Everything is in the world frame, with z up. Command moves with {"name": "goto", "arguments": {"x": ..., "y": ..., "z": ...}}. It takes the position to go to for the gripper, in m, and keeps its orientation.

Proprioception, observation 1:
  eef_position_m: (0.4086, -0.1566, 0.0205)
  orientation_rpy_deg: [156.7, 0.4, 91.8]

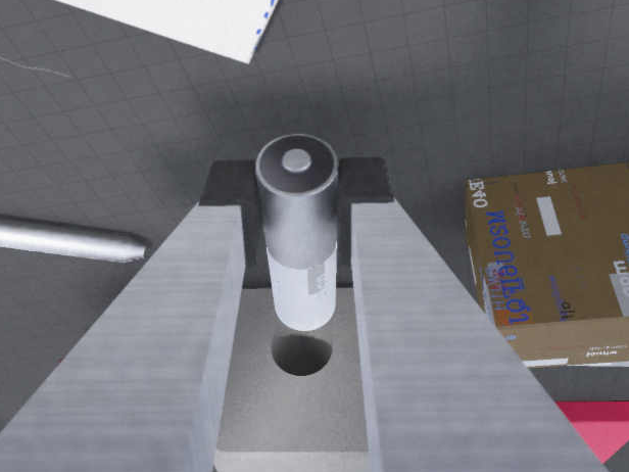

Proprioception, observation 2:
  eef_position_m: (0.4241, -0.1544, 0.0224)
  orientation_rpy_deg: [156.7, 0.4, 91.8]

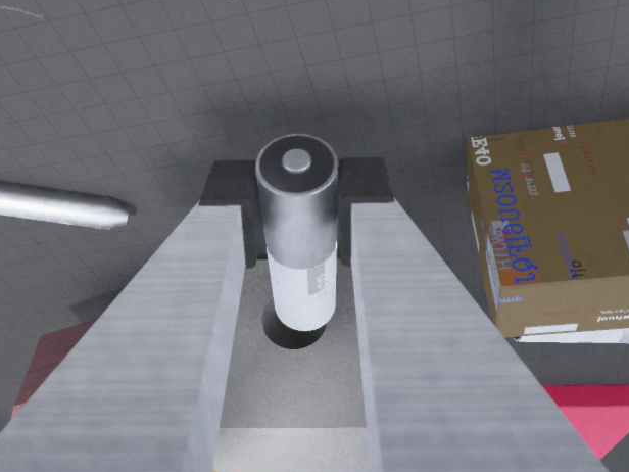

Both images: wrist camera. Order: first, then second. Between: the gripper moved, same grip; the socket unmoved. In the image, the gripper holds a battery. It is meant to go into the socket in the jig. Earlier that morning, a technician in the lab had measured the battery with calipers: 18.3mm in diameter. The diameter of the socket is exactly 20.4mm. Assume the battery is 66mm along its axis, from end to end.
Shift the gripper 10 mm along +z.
{"name": "goto", "arguments": {"x": 0.4241, "y": -0.1544, "z": 0.0324}}
